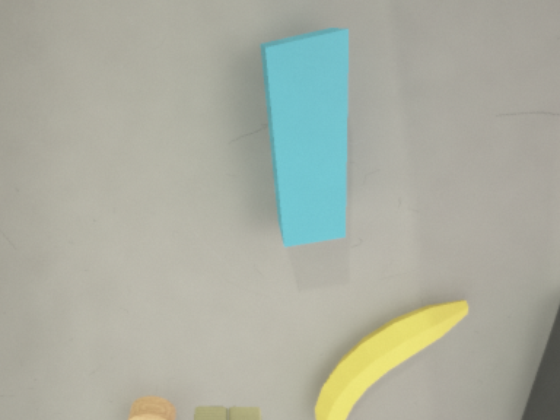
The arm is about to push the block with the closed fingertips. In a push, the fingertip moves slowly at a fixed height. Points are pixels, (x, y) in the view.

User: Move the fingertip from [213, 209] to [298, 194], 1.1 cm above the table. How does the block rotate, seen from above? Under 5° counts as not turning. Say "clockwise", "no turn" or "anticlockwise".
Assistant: anticlockwise
